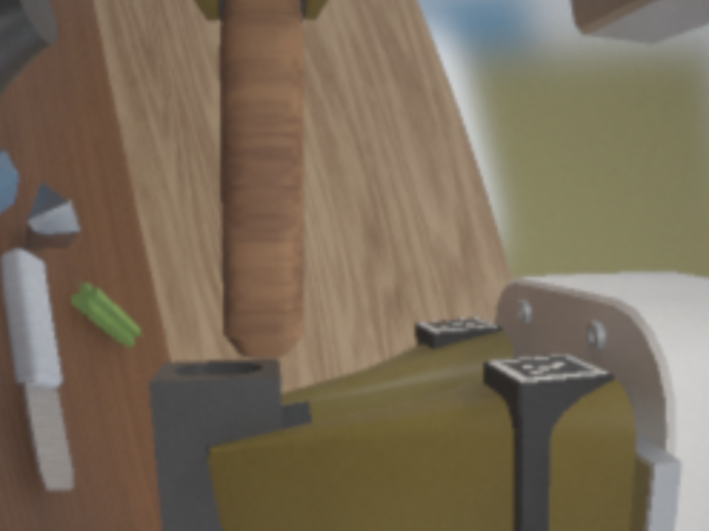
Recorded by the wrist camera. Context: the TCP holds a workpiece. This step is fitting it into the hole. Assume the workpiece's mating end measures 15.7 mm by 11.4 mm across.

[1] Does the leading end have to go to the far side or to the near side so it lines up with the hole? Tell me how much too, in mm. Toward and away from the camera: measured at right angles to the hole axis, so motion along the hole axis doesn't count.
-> Hard to tell from this view: somewhere between 8.0 mm to the near side and 4.0 mm to the far side. I'd look again from closer, or from another side.

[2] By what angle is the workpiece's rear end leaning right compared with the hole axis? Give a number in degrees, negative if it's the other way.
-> 1.0

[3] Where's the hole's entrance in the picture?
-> [218, 368]

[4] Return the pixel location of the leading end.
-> [263, 353]

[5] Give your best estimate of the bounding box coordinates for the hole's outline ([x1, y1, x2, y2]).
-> [174, 362, 262, 376]

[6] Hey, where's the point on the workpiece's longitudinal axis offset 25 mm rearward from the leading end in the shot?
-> [263, 227]

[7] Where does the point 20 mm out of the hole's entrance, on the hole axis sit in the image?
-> [213, 264]

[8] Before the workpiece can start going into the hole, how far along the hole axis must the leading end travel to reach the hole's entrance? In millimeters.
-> 1.8 mm

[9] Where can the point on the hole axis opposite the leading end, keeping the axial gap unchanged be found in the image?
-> [217, 359]

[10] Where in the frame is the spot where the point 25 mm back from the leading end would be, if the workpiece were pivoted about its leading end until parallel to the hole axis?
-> [260, 227]

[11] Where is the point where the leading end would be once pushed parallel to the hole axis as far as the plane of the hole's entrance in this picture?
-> [264, 362]

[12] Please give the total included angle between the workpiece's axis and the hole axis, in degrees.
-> 2.0
